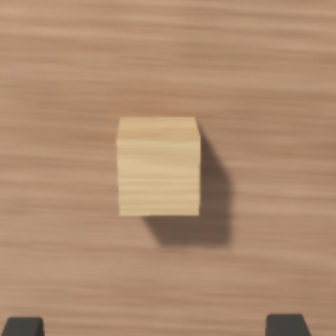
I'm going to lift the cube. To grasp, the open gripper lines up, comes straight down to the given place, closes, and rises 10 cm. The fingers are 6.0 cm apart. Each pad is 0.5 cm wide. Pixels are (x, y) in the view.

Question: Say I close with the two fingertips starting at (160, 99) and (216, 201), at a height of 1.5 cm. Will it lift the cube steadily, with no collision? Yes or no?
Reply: No
